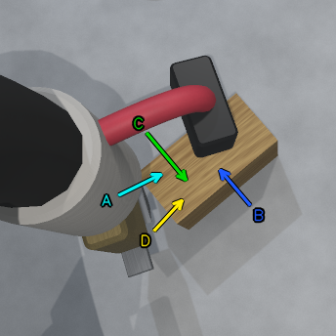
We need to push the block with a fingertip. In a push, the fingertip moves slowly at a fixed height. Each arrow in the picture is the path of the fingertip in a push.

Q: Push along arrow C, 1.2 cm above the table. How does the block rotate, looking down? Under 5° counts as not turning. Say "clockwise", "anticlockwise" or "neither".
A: anticlockwise
